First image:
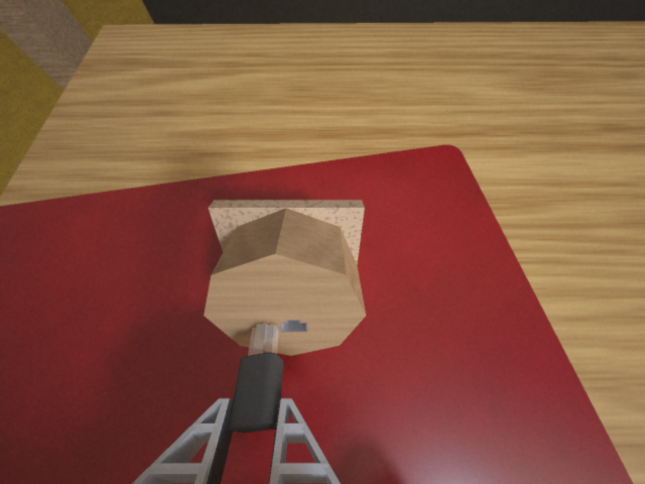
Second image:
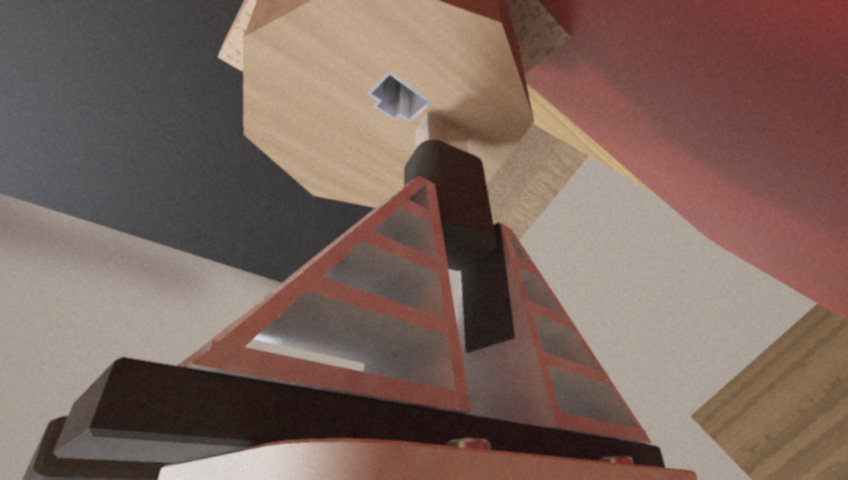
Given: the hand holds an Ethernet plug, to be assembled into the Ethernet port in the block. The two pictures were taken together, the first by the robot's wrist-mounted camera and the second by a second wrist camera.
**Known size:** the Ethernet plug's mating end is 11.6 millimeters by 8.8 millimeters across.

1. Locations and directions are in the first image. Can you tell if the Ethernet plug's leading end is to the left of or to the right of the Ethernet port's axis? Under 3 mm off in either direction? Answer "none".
Left
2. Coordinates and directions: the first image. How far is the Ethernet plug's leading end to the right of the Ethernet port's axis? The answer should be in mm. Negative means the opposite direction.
-14.1
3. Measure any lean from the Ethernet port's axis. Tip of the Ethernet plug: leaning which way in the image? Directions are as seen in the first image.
Left
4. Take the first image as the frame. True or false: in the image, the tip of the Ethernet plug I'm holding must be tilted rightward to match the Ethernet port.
True
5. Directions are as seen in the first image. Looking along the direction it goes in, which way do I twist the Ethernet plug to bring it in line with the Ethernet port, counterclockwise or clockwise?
Twist it 14° clockwise.
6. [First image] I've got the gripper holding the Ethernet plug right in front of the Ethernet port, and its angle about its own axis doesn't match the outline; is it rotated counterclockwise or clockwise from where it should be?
It's rotated 14° counterclockwise from where it should be.
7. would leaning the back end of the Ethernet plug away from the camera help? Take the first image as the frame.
no
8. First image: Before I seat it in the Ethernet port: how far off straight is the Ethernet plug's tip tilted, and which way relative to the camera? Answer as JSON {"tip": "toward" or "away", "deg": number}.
{"tip": "toward", "deg": 5}
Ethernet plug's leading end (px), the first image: [265, 328]
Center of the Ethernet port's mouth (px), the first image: [294, 327]
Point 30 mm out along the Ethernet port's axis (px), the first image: [287, 393]
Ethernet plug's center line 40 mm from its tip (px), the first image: [254, 428]
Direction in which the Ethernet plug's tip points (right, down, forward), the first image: [-0.06, -0.68, 0.73]
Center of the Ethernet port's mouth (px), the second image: [399, 97]
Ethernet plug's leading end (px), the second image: [440, 129]
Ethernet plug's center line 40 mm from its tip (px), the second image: [450, 247]
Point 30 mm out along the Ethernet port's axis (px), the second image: [396, 192]
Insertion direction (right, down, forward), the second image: [-0.01, -0.85, 0.53]
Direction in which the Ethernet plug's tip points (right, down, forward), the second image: [-0.03, -0.78, 0.63]
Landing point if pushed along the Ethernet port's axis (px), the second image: [439, 127]
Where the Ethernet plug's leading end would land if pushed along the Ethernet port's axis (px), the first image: [266, 326]
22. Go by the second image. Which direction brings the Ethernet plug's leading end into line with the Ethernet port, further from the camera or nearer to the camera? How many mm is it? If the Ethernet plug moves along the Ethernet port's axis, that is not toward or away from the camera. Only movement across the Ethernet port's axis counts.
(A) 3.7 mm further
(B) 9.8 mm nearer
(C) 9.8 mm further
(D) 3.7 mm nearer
B
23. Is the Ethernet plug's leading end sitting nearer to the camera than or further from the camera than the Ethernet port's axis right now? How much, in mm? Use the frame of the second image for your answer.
Further, 9.8 mm
